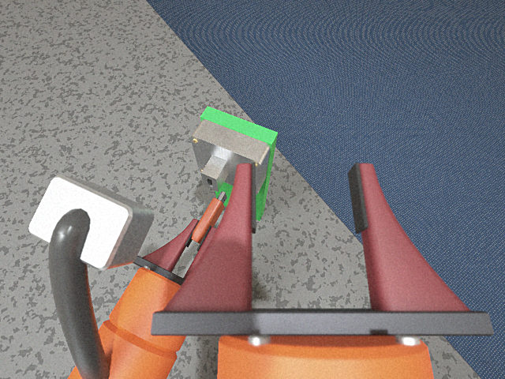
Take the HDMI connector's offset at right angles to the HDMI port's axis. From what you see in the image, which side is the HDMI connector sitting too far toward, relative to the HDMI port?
The right

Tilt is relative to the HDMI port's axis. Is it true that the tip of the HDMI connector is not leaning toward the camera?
No

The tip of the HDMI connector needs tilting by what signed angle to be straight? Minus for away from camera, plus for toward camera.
-9°
